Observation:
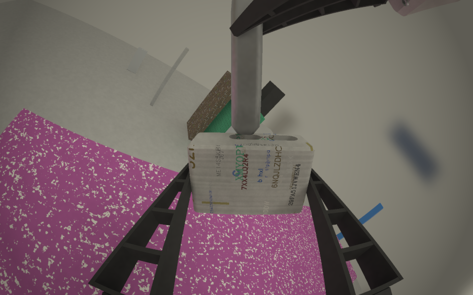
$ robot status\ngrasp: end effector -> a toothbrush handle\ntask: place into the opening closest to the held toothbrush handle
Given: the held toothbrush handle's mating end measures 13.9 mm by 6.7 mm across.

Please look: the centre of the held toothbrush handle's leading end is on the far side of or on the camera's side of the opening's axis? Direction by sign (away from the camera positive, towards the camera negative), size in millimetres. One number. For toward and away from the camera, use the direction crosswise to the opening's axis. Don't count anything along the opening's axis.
0

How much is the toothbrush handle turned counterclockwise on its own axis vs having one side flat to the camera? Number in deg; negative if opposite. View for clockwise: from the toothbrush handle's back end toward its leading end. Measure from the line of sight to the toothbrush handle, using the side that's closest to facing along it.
+2.4

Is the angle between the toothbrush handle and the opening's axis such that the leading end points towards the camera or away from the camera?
away

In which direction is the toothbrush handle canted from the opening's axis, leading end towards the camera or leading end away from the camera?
away

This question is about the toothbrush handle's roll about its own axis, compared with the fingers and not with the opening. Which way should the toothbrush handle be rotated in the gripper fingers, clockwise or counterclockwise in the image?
Clockwise

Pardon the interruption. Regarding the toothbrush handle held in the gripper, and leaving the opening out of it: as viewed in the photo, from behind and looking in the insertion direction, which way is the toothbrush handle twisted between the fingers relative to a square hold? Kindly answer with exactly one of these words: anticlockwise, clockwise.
anticlockwise

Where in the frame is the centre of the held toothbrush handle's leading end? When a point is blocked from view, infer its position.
[245, 133]

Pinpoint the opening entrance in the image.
[245, 136]

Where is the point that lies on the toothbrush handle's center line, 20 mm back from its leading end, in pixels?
[246, 93]

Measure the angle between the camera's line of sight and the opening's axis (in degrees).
74.0

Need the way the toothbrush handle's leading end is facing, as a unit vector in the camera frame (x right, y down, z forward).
[0.00, 0.90, 0.44]

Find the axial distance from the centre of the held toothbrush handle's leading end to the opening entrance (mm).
2

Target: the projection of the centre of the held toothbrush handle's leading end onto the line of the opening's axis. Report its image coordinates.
[245, 133]

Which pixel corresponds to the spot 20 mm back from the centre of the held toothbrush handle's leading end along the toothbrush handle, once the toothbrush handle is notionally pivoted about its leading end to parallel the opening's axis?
[246, 92]

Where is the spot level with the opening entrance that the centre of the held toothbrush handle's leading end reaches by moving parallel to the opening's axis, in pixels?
[245, 136]

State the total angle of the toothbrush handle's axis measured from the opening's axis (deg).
7.4

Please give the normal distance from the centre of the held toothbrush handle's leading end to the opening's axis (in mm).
0
